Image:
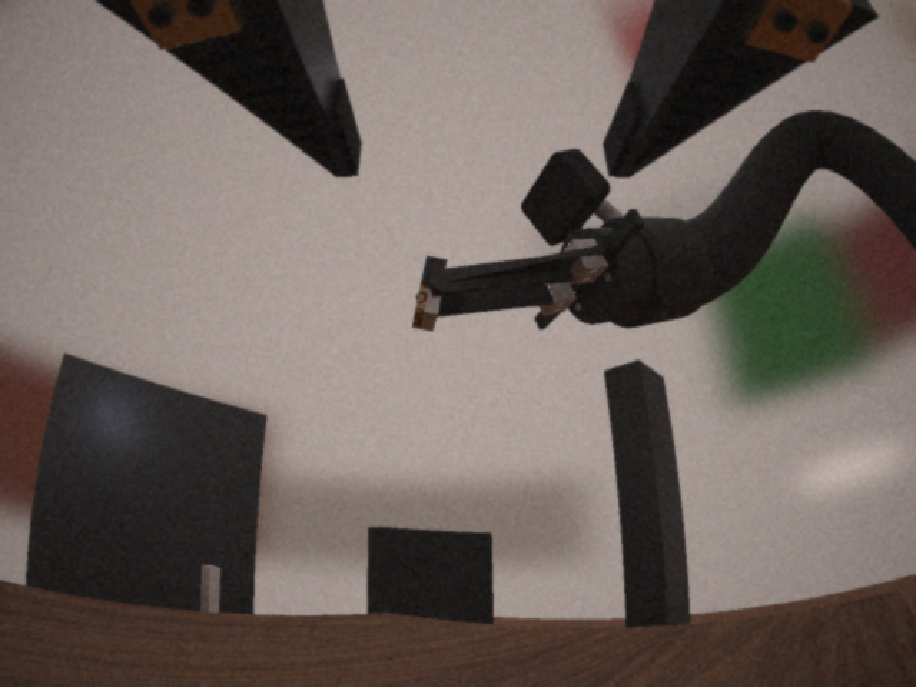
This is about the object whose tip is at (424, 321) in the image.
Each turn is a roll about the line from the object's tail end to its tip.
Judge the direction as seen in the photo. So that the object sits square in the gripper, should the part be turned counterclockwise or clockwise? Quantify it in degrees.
8° clockwise
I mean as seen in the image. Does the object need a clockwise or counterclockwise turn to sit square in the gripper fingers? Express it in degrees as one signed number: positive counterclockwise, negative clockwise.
-8
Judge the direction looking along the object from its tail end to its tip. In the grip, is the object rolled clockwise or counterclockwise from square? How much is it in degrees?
8° clockwise
